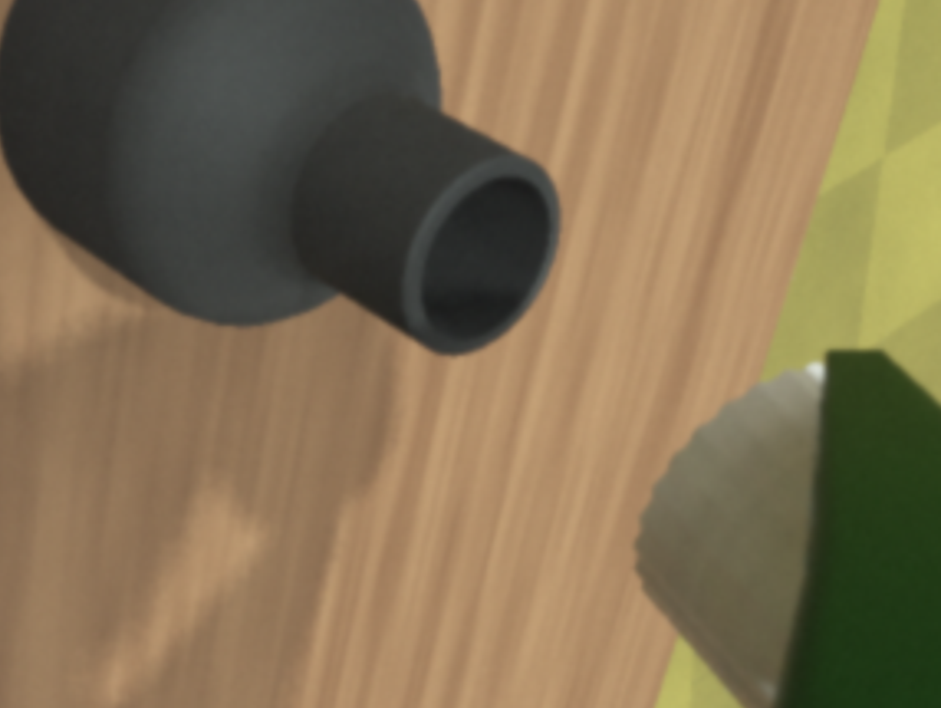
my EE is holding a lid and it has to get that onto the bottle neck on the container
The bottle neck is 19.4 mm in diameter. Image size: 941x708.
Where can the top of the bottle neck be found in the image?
(487, 260)

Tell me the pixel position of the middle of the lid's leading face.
(765, 495)

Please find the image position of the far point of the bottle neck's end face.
(541, 294)

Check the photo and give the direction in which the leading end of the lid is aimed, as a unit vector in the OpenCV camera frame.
[-0.52, -0.62, 0.59]

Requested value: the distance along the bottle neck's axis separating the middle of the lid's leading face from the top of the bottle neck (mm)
37.8

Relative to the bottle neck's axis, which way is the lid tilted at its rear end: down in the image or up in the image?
down

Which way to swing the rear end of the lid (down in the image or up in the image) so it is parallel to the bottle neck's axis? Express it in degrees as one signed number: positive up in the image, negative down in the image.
+11

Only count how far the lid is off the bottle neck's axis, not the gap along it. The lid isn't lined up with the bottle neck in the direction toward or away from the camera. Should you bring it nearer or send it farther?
Farther

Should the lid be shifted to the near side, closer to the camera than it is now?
No

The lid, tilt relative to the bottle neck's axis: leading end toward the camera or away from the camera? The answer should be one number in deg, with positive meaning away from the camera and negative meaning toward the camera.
+9
